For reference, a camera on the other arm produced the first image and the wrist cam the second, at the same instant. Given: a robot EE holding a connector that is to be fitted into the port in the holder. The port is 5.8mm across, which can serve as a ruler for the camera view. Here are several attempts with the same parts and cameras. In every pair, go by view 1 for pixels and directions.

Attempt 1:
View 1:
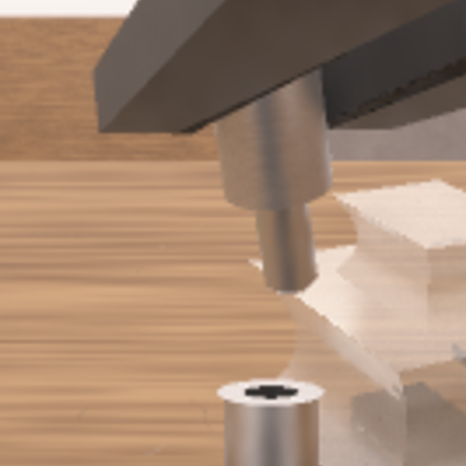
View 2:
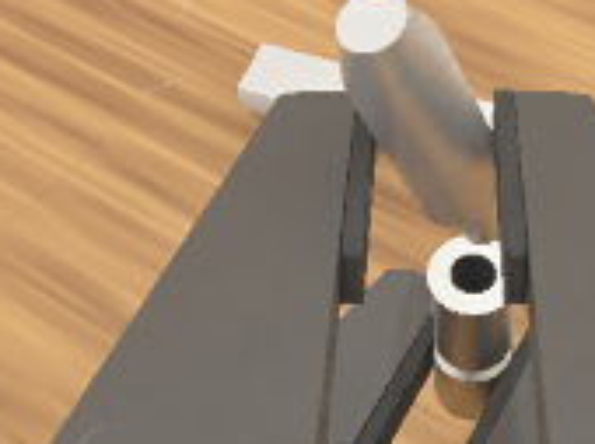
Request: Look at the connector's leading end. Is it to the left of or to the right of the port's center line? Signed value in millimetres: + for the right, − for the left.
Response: 2.2

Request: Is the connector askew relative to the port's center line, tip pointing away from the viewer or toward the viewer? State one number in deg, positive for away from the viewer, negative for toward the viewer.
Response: 18.2

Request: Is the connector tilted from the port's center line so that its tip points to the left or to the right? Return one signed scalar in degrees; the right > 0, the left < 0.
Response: 7.0

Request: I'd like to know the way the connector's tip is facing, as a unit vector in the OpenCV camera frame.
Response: [0.13, 0.91, 0.39]

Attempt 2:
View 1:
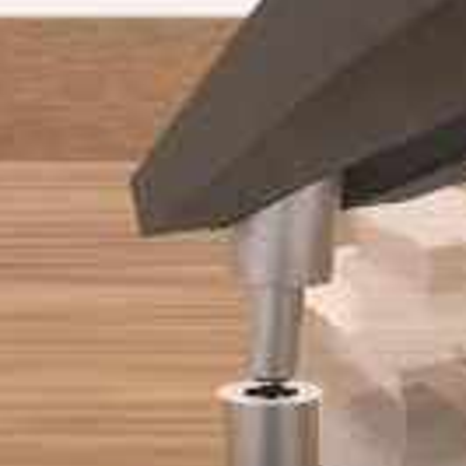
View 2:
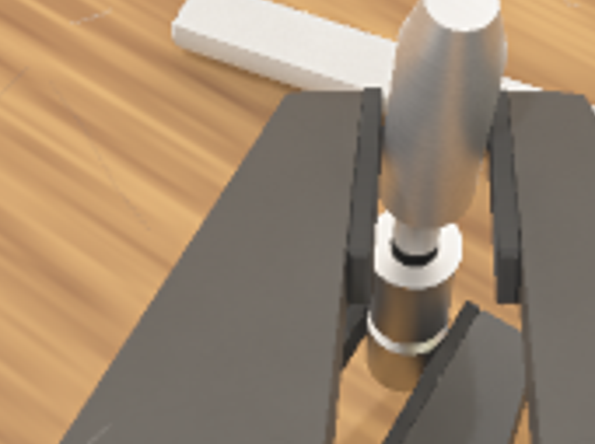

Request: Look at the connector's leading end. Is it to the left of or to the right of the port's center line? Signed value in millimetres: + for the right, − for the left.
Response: -0.1

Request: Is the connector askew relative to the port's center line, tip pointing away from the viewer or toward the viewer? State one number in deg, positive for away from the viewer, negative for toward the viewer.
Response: 3.0

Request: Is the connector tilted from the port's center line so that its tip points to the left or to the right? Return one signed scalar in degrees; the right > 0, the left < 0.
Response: -5.3

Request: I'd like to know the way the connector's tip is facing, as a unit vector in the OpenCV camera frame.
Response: [-0.09, 0.99, 0.14]

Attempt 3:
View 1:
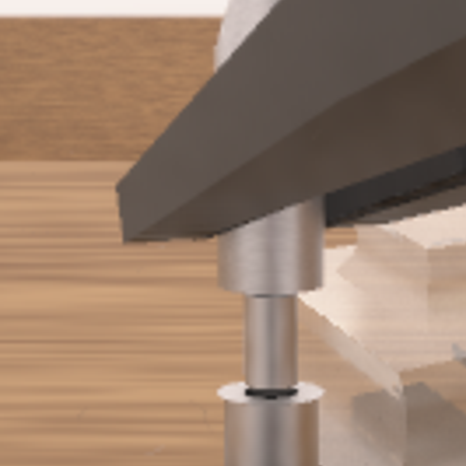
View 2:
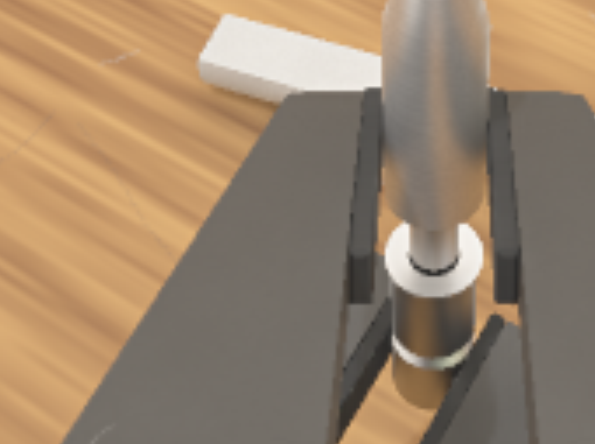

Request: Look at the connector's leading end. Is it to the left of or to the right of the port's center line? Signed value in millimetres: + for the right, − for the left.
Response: 0.0

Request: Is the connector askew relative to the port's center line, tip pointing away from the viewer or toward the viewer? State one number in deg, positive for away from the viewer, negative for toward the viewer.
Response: 0.0

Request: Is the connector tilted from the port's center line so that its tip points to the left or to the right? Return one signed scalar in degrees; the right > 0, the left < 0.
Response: 0.0

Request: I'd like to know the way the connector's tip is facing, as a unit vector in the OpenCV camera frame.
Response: [0.00, 1.00, 0.09]

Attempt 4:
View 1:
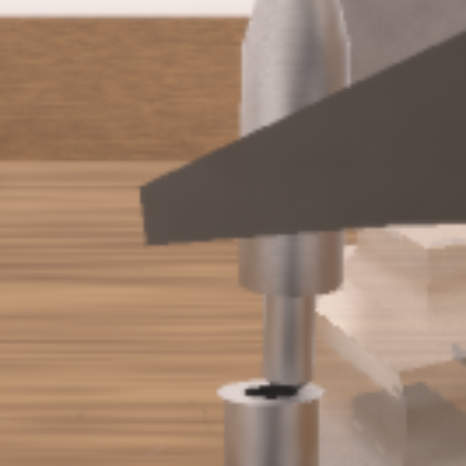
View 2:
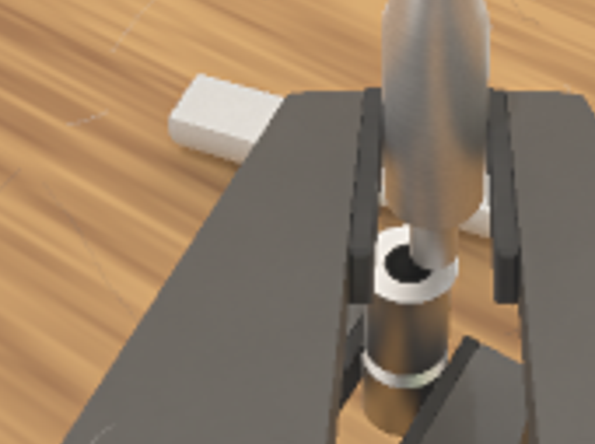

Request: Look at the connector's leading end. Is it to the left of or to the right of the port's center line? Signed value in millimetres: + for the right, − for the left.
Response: 1.7

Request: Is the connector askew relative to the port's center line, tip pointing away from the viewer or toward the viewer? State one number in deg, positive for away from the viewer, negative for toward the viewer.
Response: 6.6

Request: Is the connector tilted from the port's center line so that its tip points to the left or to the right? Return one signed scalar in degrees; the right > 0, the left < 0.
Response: -1.6

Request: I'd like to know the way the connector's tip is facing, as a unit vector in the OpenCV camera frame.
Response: [-0.02, 0.98, 0.20]

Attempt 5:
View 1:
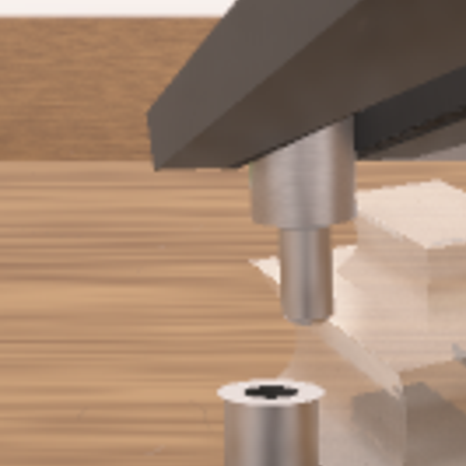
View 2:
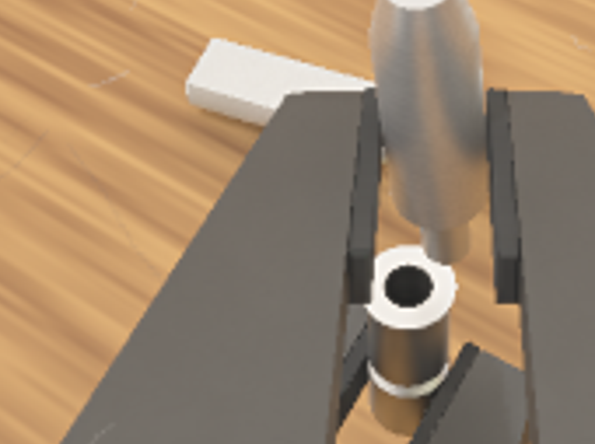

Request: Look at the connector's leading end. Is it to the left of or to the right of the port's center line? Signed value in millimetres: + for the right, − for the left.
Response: 3.9

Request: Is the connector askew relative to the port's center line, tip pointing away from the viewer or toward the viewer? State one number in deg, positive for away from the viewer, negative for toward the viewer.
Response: 4.7

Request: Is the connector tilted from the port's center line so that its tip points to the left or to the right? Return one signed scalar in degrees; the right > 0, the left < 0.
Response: 2.2

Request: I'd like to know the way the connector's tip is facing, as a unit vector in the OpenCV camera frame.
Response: [0.04, 0.98, 0.17]

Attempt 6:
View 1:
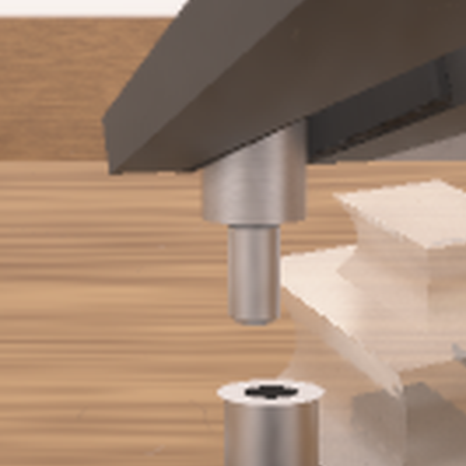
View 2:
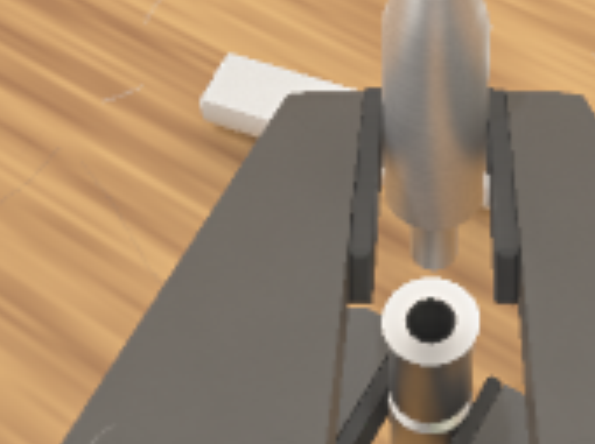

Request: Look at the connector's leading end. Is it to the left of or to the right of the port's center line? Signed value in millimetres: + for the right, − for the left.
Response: -1.7

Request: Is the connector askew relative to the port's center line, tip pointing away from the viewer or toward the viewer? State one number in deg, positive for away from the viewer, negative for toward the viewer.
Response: 0.0

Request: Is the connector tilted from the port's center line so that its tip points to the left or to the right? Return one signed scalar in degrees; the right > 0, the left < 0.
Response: 0.0

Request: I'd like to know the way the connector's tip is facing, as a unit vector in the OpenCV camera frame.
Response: [0.00, 1.00, 0.09]
